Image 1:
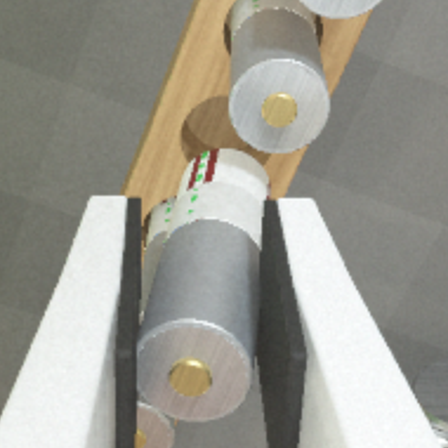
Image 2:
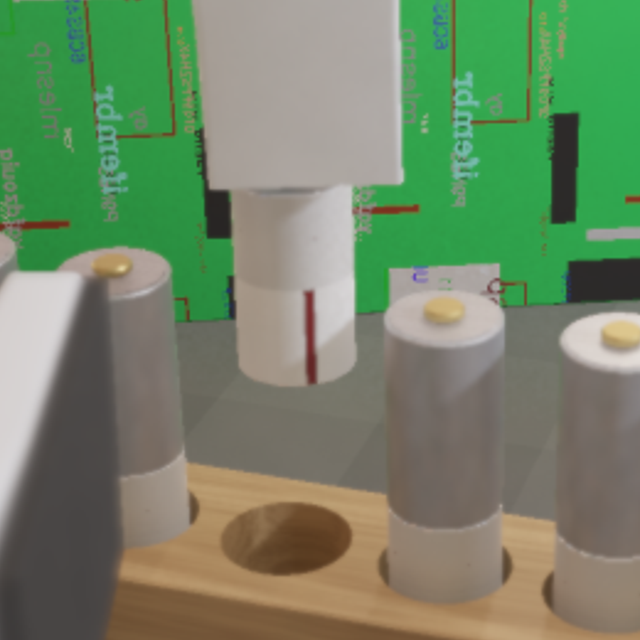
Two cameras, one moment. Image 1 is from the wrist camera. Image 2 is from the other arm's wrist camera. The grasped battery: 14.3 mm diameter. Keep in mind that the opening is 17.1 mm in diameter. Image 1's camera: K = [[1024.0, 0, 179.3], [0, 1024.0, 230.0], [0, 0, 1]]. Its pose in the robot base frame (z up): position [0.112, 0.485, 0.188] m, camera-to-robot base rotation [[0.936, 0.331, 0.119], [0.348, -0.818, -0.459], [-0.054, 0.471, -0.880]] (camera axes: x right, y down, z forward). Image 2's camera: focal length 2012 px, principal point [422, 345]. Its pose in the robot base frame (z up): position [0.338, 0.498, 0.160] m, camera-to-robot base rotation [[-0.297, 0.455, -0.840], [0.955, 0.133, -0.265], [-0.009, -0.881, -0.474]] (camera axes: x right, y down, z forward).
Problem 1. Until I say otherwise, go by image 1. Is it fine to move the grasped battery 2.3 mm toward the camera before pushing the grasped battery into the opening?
Not yet. That move goes the wrong way. Swing the grasped battery's back end 4° right, pivoting on its tip. Move the grasped battery 2.3 mm away from the camera. Then slide it straight in.
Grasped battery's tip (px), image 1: [225, 189]
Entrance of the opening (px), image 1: [227, 139]
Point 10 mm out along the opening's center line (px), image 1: [226, 162]
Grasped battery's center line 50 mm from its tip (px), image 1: [191, 373]
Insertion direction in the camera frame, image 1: [0.05, -0.47, 0.88]
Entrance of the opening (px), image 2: [286, 537]
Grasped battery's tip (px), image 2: [297, 363]
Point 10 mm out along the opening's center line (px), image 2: [283, 471]
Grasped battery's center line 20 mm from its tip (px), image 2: [292, 210]
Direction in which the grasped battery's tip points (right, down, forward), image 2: [0.00, 0.91, 0.41]
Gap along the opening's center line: 25.5 mm
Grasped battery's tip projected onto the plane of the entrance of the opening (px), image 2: [304, 537]
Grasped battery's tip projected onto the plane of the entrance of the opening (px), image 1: [227, 127]
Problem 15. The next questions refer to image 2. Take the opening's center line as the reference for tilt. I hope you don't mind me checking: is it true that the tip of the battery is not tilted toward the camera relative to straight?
No
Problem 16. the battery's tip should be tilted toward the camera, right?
no
